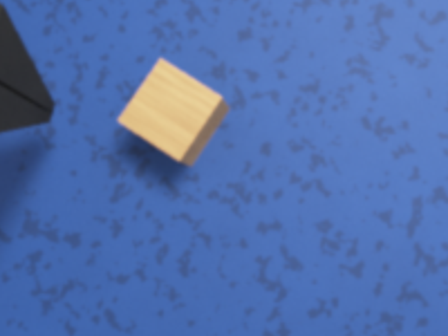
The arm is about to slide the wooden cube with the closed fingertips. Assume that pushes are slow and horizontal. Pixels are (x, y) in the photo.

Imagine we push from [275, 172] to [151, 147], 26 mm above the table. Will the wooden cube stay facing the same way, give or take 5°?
No

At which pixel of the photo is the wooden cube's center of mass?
[176, 114]

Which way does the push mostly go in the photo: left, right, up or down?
left
